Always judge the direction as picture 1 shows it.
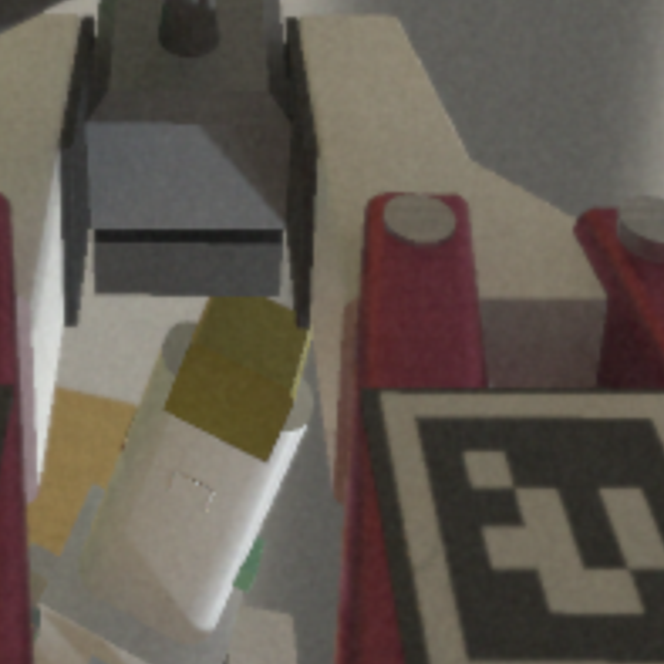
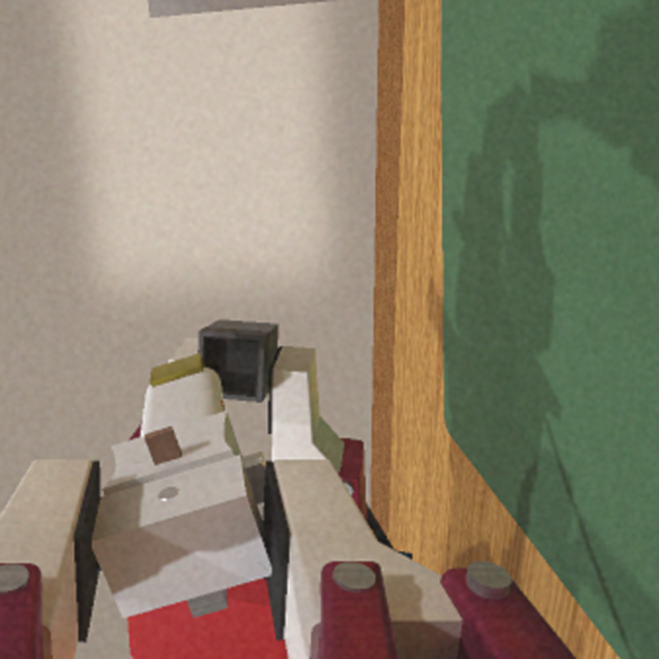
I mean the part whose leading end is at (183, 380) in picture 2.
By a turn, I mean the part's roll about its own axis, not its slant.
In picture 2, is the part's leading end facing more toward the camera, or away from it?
Away
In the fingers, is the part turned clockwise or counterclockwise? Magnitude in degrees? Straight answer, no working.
Clockwise, 19°
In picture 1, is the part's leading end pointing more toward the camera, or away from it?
Toward
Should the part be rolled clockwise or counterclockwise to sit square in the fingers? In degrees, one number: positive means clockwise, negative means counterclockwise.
-19
